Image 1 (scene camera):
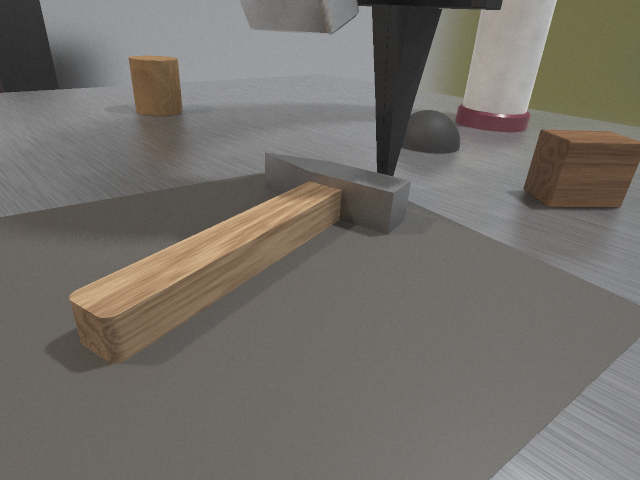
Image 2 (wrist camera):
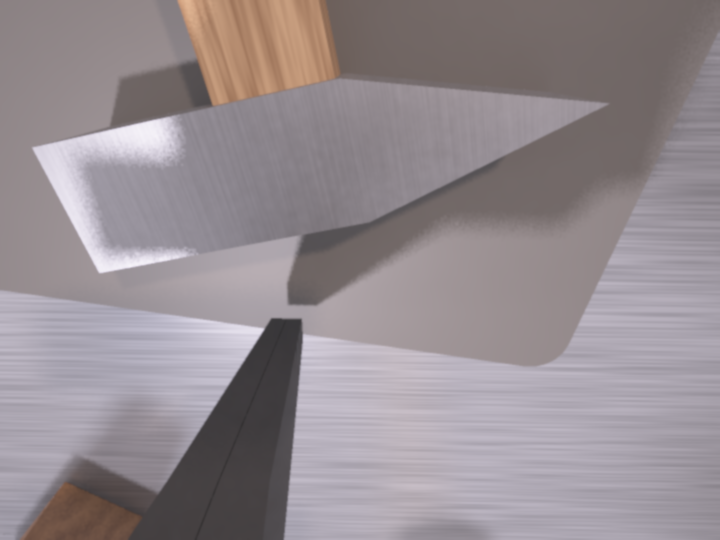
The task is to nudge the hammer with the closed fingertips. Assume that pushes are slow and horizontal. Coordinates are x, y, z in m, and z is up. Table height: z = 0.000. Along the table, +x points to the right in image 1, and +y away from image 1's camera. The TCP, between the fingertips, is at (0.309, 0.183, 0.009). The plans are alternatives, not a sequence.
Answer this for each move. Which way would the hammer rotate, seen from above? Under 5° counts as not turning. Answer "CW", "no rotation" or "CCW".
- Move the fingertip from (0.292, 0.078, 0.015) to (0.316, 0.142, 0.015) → CCW
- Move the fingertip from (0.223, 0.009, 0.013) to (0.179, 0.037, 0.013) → CW
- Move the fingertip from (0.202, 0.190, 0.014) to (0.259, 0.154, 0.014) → CW
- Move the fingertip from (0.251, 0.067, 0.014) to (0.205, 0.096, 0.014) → CW
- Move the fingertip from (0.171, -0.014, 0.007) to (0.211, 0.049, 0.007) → no rotation
